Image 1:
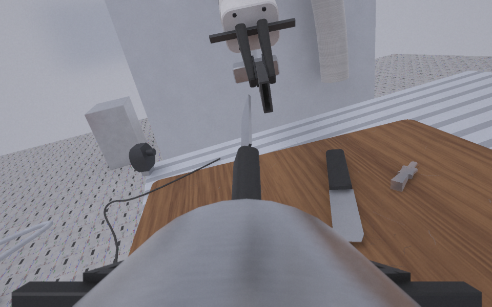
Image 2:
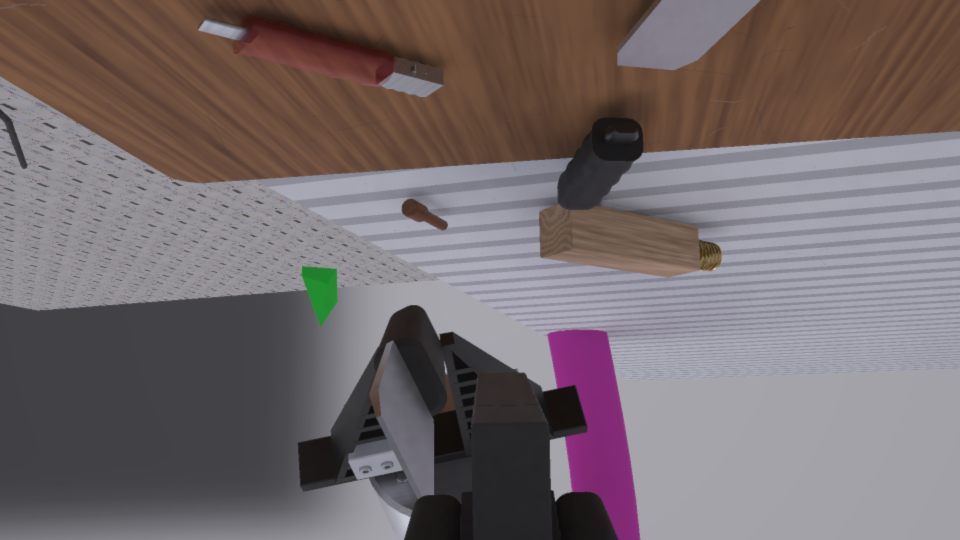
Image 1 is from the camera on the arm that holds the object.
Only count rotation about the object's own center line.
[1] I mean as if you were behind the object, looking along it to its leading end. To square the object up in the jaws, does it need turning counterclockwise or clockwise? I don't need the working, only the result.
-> counterclockwise
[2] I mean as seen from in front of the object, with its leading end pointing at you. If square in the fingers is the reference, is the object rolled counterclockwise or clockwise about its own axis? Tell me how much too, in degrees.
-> counterclockwise, 14.9°
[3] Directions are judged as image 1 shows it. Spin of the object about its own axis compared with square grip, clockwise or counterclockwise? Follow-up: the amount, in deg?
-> clockwise, 14.9°
